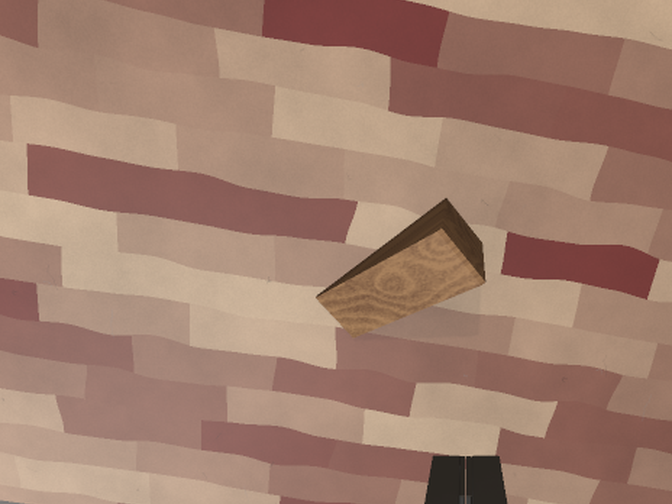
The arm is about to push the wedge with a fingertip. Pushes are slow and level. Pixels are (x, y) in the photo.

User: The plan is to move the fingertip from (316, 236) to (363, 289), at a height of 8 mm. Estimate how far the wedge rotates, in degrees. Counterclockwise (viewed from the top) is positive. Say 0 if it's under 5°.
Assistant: 27
